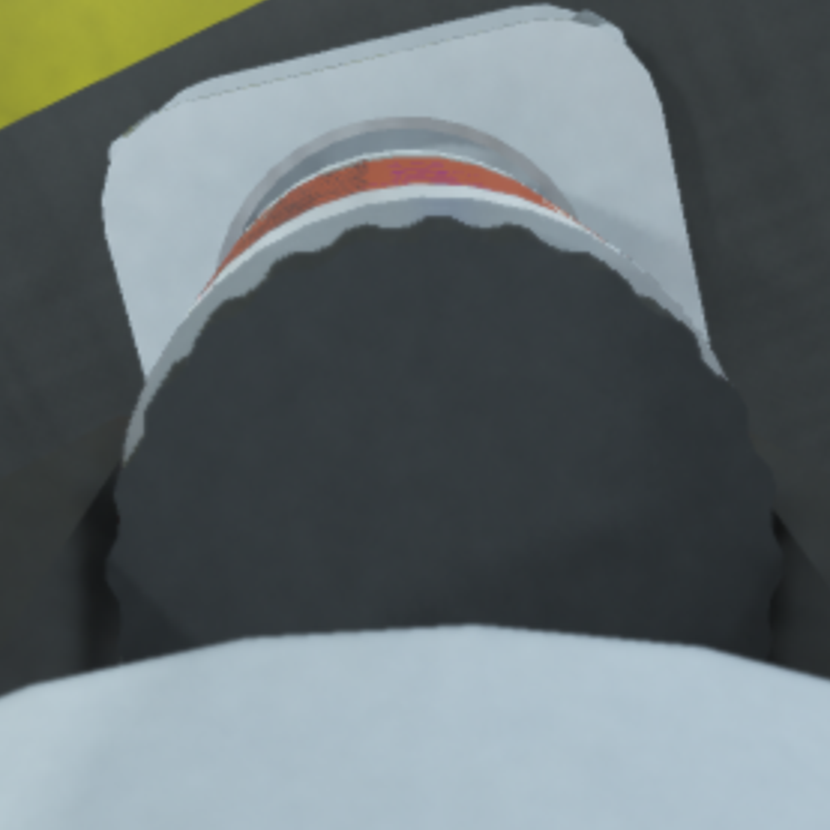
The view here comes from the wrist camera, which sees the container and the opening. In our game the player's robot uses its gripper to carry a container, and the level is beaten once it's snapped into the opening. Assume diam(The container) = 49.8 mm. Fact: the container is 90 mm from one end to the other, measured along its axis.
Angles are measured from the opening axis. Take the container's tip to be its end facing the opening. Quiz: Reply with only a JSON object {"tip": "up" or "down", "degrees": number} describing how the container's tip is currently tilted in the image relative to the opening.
{"tip": "down", "degrees": 6}
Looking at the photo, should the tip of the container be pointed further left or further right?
It should be pointed further right.
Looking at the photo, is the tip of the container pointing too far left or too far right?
It's pointing too far left.
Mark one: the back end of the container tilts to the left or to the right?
right
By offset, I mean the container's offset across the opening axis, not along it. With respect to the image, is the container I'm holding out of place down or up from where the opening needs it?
up
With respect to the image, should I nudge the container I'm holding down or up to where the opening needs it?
down
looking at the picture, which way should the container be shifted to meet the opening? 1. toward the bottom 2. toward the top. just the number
1
